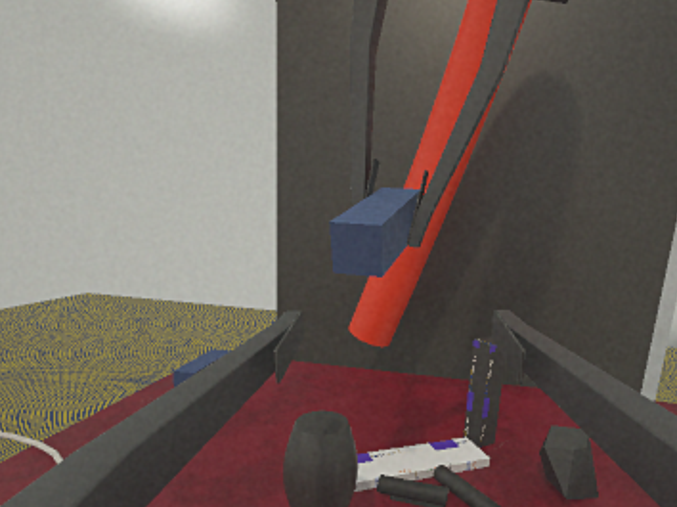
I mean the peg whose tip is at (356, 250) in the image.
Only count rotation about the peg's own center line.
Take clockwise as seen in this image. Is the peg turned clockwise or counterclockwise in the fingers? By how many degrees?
10° counterclockwise
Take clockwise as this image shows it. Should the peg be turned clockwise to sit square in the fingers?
yes
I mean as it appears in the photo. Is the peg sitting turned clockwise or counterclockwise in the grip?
counterclockwise
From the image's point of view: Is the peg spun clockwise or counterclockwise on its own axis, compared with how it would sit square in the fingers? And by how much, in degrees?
10° counterclockwise
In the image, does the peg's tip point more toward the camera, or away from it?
toward
